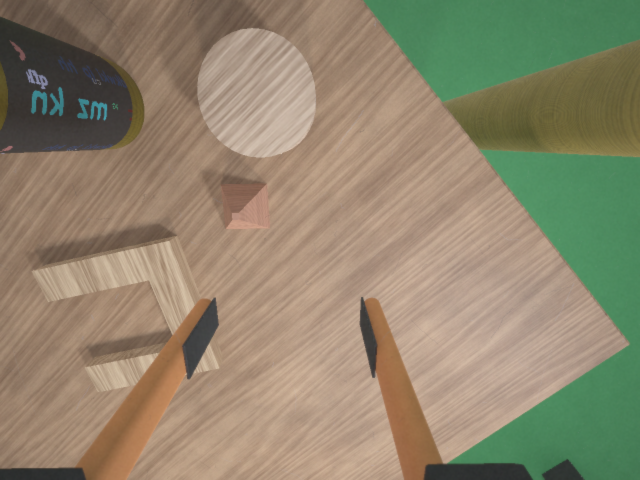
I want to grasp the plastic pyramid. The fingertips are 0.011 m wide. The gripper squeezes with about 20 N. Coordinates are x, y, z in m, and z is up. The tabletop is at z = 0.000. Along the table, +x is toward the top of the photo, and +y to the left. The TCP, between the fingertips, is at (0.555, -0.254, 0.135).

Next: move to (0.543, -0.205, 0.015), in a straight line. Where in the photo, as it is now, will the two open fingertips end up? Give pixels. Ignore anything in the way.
(201, 242) and (271, 242)

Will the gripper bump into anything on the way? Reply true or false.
false

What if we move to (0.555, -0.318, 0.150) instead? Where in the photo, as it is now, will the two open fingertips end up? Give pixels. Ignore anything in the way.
(404, 336) and (566, 335)

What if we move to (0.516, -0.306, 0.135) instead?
(356, 395) and (484, 394)

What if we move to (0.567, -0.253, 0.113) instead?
(228, 259) and (352, 258)

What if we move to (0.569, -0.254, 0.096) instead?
(240, 242) and (351, 241)

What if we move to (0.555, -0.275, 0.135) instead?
(276, 311) and (418, 310)

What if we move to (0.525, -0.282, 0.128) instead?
(298, 367) and (423, 366)

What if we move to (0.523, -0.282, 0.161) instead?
(291, 446) and (455, 445)
